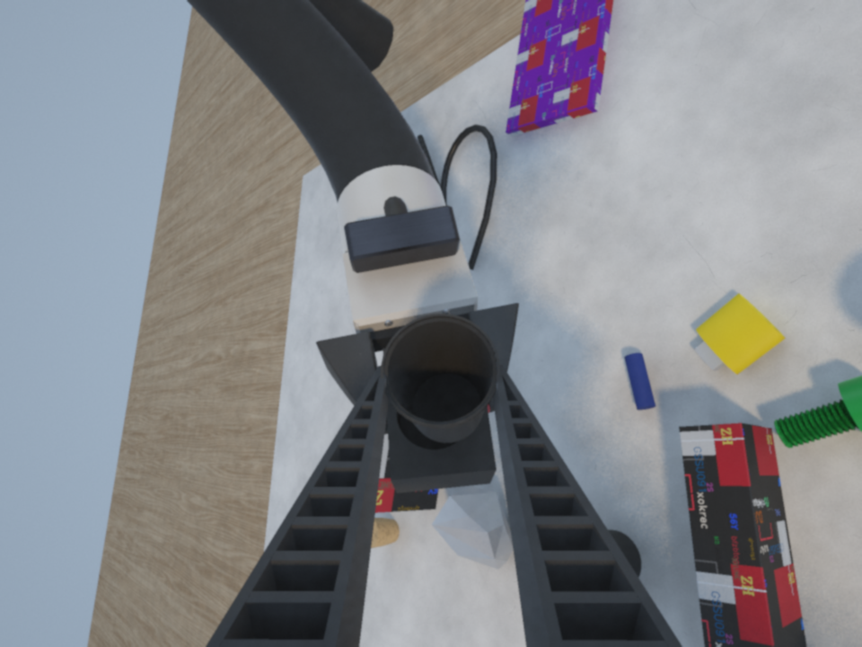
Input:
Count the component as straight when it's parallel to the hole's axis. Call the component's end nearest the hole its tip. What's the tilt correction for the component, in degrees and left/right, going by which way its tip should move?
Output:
3.2° left

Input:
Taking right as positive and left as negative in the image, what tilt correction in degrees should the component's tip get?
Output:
-3.2°

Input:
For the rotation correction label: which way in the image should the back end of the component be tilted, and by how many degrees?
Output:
Right, 3.2°

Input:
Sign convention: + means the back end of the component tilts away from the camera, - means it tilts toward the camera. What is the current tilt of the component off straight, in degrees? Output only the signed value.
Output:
-2.5

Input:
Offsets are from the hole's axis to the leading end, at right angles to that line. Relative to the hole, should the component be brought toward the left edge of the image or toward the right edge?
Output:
It should be brought toward the left edge.

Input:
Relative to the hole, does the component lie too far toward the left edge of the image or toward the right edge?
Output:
It lies too far toward the right edge.
